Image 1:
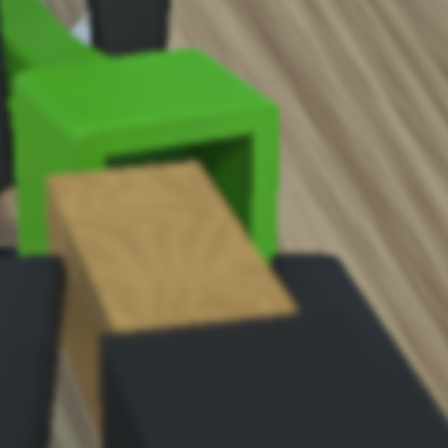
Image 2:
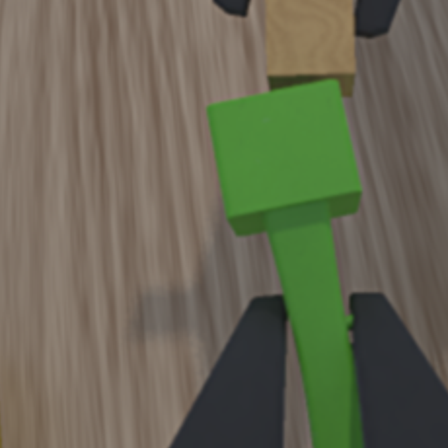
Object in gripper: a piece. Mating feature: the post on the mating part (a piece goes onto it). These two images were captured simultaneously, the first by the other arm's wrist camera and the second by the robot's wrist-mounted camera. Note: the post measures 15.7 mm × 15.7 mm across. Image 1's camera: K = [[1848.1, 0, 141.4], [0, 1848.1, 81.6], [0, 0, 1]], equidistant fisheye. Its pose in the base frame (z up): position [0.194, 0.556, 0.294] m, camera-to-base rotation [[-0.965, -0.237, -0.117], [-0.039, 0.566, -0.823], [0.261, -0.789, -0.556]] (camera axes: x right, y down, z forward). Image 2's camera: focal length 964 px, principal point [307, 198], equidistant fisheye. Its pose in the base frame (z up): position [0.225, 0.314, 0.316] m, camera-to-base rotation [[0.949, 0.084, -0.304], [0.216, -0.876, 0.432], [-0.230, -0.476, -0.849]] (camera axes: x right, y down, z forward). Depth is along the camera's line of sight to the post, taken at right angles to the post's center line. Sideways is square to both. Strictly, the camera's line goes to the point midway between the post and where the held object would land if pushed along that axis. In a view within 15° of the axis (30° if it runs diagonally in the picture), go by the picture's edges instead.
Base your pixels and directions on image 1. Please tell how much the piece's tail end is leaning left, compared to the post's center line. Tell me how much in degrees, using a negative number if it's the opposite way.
9

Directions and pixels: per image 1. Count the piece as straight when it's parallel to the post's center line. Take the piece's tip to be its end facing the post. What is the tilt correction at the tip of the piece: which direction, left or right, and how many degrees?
Left, 9°

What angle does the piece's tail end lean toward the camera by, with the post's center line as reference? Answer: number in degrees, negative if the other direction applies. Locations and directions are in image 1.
5
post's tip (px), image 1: [123, 240]
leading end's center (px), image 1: [180, 218]
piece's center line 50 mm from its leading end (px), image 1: [29, 77]
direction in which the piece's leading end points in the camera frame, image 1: [0.37, 0.30, -0.88]
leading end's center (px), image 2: [274, 109]
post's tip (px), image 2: [311, 86]
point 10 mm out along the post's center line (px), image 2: [313, 139]
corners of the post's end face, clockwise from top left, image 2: [266, 75], [355, 72], [352, 97], [270, 99]
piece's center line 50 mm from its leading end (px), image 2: [329, 379]
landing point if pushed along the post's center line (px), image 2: [273, 88]
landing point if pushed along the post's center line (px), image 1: [189, 234]
